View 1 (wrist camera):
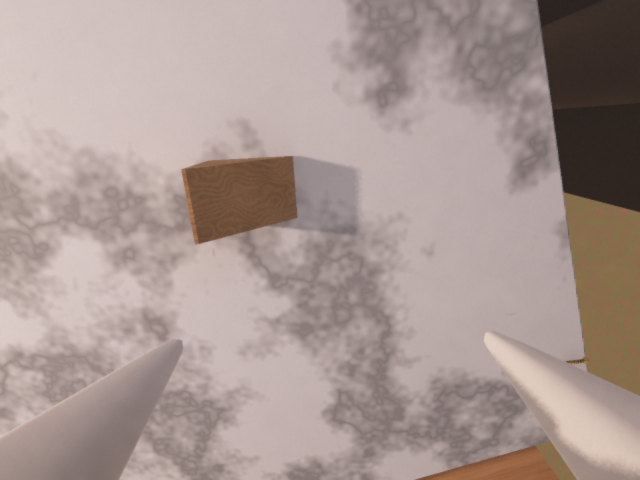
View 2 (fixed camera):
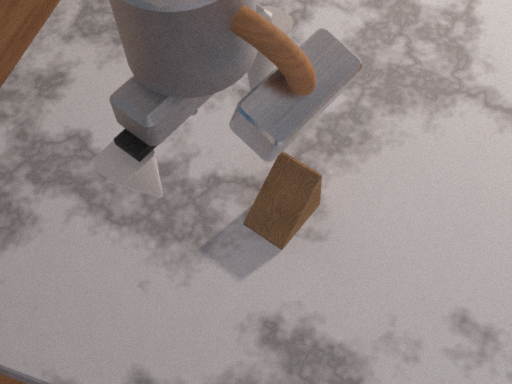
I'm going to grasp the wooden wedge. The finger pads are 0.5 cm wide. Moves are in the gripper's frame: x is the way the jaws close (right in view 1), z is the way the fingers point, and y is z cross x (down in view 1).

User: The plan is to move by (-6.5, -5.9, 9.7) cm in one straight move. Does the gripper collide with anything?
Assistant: No.

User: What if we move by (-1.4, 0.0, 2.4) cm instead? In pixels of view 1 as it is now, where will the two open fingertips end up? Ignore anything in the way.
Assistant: (168, 304) and (414, 298)

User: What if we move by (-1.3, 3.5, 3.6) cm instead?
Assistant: (195, 362) and (403, 357)
